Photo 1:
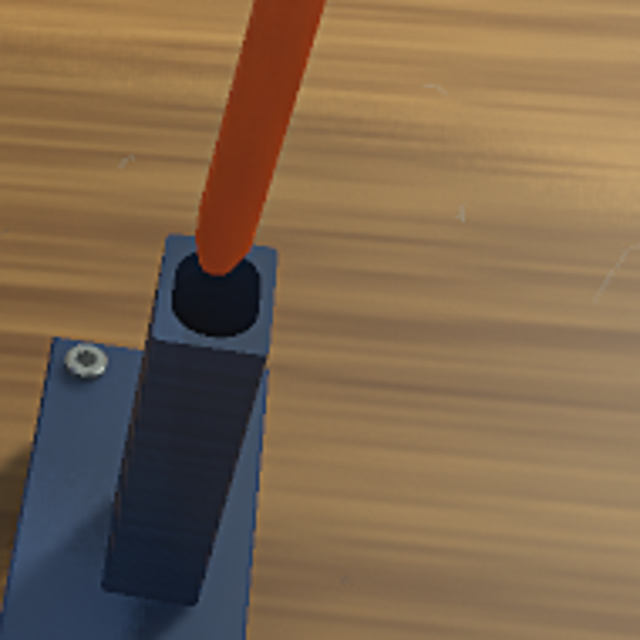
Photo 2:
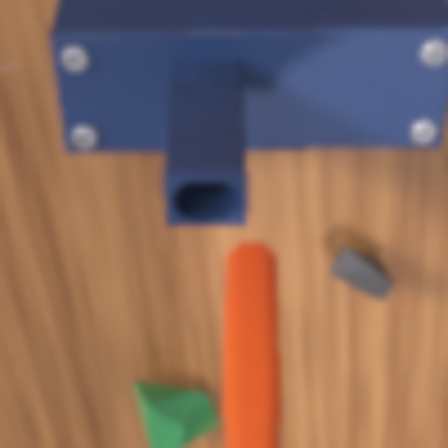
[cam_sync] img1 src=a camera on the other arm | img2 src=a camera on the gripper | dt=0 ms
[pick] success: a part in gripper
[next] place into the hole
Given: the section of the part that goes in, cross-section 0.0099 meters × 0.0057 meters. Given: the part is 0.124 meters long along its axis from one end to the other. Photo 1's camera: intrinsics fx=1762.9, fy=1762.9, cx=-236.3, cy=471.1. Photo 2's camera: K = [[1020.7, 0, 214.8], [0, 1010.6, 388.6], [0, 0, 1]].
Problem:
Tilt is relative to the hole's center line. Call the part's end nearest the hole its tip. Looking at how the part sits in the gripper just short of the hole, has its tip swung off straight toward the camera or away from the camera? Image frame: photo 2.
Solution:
Its tip has swung 2.1° away from the camera.

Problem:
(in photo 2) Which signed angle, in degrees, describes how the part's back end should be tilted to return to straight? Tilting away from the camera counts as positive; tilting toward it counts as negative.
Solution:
+2.1°

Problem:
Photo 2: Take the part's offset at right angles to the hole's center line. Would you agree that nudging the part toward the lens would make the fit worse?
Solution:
No

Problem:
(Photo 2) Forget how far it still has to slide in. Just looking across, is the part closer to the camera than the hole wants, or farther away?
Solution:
farther away

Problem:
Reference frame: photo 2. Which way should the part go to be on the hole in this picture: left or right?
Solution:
left

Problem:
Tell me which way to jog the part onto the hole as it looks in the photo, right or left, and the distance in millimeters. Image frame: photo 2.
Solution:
Left, 8.8 millimeters
